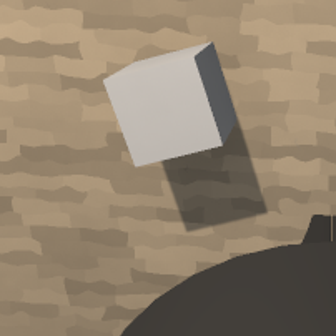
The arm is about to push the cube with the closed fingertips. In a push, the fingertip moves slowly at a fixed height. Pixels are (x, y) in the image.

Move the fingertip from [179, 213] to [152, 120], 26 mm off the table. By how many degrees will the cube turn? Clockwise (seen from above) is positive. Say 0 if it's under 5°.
27

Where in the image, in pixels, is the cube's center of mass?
[176, 101]

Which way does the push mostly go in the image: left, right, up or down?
up
